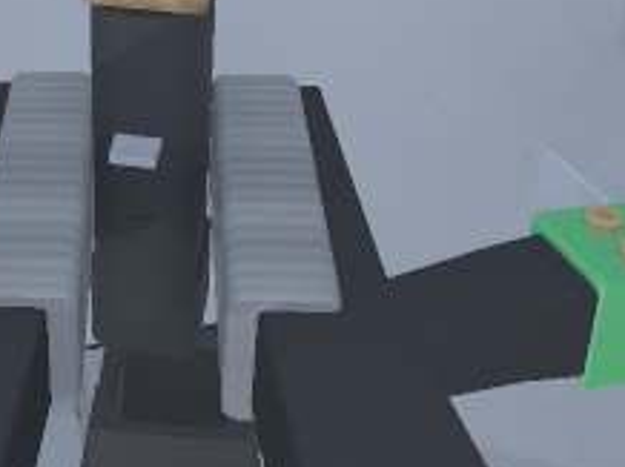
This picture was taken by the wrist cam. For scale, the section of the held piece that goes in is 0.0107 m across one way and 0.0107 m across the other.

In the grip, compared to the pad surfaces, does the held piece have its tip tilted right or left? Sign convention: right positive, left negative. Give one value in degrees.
0

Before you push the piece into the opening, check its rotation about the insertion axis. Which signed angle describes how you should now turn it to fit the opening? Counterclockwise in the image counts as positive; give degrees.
+6°

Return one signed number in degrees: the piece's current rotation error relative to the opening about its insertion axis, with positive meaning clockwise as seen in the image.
6

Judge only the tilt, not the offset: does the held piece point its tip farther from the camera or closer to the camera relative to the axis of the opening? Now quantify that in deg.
farther, 7°

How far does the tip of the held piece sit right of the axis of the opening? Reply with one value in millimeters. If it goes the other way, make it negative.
-3

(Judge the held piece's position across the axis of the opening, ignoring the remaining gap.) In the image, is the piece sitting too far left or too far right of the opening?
Left

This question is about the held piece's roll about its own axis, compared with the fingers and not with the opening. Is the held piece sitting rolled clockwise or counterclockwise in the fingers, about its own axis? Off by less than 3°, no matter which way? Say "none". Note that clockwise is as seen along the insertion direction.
clockwise

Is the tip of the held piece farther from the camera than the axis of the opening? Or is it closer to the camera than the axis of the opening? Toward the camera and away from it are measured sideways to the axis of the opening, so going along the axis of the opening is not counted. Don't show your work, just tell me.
farther

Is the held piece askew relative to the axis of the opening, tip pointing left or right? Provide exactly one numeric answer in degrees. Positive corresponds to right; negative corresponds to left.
1

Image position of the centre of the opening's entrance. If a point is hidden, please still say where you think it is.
(175, 379)

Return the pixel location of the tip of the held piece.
(151, 314)

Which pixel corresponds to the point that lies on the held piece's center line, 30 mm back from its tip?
(154, 66)

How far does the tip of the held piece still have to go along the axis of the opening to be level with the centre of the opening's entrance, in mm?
5 mm

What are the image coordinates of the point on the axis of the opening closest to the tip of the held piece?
(178, 335)

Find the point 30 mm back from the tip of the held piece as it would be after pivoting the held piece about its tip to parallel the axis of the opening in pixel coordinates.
(163, 46)

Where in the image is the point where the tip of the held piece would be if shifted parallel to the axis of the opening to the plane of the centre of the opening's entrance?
(149, 357)

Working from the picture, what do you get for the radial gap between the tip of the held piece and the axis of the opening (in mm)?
4 mm
